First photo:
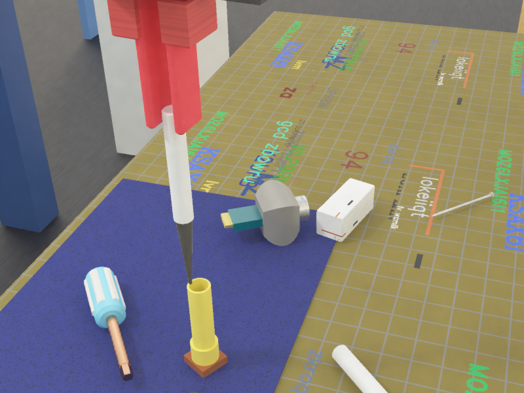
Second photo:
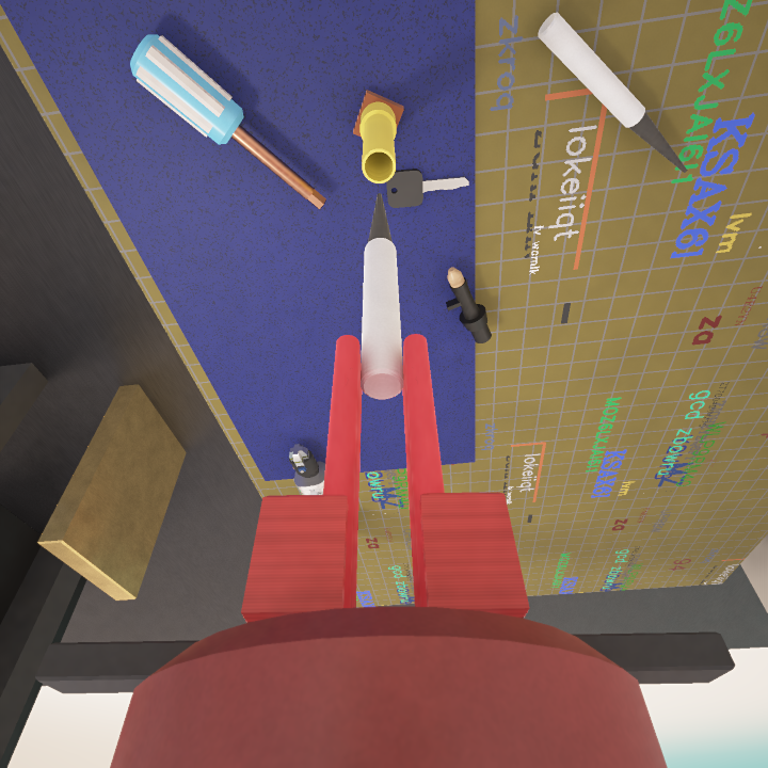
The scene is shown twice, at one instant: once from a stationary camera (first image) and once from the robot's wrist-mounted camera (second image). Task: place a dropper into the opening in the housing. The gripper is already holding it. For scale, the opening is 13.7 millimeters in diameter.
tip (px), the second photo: (379, 195)
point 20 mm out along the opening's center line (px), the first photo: (196, 262)
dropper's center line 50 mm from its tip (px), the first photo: (184, 221)
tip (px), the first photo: (190, 283)

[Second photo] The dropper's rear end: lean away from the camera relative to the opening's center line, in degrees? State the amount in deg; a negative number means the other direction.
0

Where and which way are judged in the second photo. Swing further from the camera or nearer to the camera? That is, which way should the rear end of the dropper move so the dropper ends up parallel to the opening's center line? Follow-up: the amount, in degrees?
0°

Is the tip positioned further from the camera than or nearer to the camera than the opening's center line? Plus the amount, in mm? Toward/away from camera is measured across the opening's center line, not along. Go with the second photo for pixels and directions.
further, 9.8 mm
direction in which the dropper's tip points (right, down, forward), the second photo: [-0.01, -0.71, 0.71]
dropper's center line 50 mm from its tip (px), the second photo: (380, 248)
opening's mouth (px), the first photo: (198, 285)
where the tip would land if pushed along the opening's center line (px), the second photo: (379, 187)
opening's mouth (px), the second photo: (378, 166)
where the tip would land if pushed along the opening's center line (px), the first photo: (191, 293)
